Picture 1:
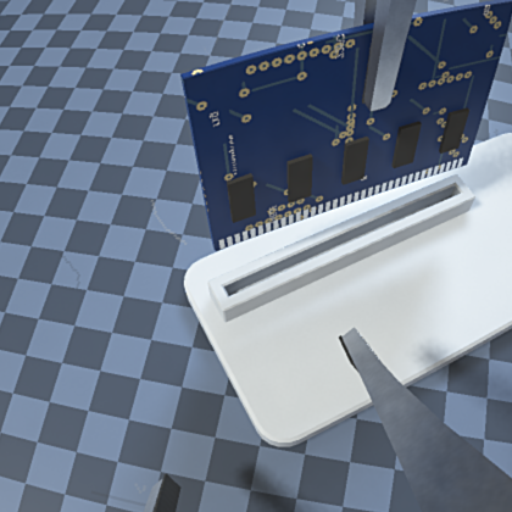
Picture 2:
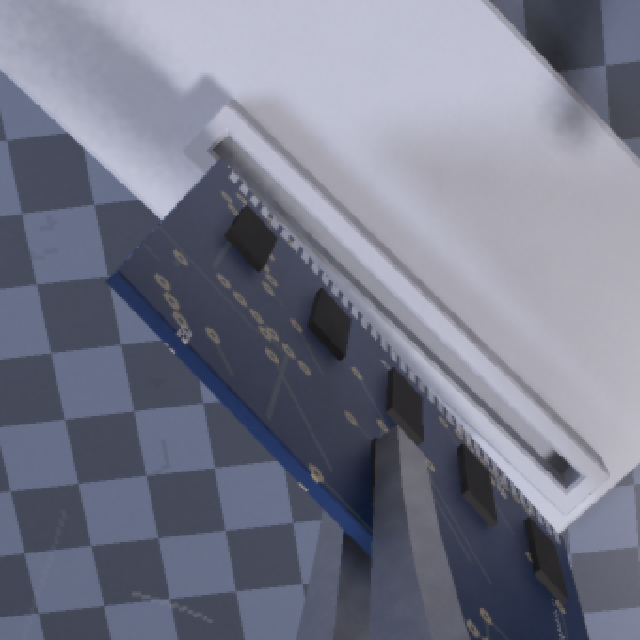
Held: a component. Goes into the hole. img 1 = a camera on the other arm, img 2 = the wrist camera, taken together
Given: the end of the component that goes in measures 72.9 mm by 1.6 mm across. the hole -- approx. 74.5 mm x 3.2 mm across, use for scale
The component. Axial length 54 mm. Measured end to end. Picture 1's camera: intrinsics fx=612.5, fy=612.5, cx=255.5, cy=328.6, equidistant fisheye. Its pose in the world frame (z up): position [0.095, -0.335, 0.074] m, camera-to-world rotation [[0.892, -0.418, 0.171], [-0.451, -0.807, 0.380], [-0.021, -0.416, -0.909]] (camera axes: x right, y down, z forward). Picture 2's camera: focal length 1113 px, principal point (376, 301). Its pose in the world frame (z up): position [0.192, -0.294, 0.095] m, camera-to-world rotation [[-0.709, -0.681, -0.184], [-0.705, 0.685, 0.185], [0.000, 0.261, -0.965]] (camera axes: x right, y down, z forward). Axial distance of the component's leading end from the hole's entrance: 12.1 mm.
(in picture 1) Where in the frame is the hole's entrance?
(351, 234)
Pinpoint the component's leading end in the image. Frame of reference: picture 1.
(348, 201)
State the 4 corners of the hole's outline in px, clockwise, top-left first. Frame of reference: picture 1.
(223, 285), (455, 184), (461, 192), (229, 295)
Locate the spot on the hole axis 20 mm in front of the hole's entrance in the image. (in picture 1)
(360, 189)
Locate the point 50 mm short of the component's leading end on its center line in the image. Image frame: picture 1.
(365, 42)
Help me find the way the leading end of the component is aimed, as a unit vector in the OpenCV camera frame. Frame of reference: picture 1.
[0.05, 0.45, 0.89]
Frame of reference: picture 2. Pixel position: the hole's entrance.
(404, 320)
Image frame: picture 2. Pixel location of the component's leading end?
(396, 361)
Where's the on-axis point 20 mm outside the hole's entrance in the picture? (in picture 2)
(407, 362)
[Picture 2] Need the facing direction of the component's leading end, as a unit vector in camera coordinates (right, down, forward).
[0.03, -0.30, 0.95]
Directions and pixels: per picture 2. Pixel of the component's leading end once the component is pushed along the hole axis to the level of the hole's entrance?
(395, 335)
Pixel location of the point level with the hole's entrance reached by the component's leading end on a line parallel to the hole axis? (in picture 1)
(344, 228)
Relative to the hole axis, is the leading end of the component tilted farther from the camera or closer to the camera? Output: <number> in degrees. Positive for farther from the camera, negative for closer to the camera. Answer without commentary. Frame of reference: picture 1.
-2
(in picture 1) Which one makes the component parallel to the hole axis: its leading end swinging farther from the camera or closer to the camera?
Farther
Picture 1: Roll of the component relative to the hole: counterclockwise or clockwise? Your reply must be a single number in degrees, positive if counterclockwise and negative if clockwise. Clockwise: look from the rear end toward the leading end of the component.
-5
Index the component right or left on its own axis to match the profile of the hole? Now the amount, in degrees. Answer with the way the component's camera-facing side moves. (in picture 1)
Right, 5°
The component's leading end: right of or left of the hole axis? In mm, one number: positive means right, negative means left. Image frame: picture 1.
-2.3
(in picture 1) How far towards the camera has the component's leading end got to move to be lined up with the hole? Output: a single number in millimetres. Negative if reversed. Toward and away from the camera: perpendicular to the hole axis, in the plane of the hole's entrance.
1.6
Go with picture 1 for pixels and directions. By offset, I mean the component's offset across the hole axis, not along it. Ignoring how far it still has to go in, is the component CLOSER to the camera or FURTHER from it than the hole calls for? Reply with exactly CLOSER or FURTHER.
FURTHER
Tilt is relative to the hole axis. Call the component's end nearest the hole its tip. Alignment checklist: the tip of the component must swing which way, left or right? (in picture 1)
left
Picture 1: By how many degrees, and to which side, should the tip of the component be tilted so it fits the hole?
2° to the left
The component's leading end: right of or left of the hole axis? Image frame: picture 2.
Left
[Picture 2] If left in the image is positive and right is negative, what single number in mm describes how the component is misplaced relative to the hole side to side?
+1.5 mm
